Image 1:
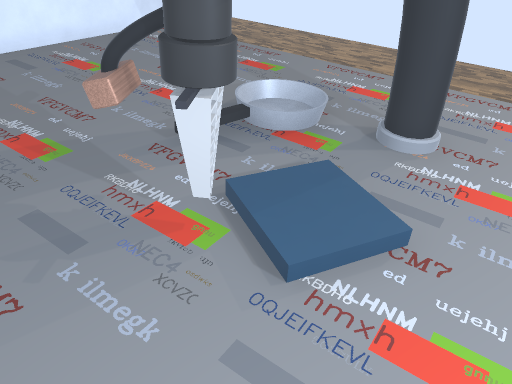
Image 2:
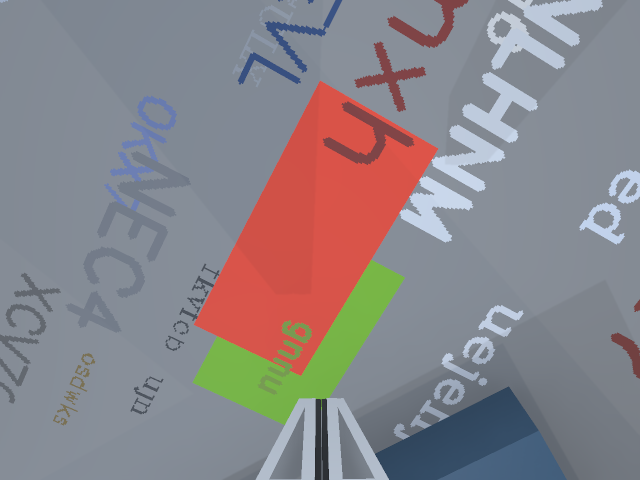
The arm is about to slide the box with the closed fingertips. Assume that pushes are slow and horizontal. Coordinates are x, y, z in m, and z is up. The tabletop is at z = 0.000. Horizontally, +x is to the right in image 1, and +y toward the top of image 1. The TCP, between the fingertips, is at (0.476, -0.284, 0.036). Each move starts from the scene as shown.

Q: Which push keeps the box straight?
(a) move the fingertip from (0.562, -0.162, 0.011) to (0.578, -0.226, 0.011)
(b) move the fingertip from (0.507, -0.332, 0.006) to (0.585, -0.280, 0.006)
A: (a)

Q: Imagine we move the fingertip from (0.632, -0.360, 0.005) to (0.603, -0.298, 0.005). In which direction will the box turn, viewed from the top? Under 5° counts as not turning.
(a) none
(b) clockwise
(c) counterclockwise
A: a

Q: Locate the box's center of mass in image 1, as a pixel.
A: (311, 210)

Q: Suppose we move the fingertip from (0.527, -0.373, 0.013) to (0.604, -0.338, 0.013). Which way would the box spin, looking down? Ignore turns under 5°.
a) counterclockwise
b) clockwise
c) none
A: a

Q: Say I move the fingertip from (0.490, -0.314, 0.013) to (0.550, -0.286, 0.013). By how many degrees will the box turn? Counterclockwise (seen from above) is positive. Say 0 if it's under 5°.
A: 0

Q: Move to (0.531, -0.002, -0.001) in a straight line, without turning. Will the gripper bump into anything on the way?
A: Yes

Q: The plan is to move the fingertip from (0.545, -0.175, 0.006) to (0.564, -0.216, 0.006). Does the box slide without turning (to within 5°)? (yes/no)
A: yes

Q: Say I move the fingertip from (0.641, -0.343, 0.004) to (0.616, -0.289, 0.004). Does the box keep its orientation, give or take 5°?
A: No

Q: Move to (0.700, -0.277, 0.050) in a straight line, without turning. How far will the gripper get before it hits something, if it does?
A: All the way

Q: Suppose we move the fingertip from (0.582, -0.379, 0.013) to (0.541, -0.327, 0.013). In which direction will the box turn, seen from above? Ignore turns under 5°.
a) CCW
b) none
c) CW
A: c
